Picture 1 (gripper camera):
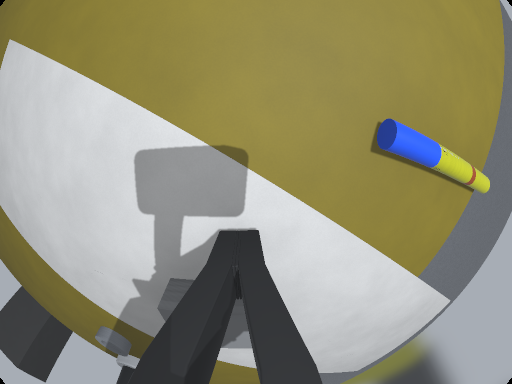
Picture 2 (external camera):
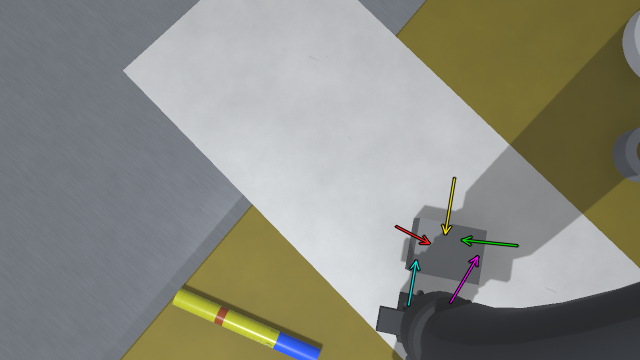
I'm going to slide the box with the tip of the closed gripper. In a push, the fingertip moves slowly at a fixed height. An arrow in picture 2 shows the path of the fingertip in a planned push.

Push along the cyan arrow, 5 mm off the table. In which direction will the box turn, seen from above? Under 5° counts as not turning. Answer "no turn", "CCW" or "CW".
CW
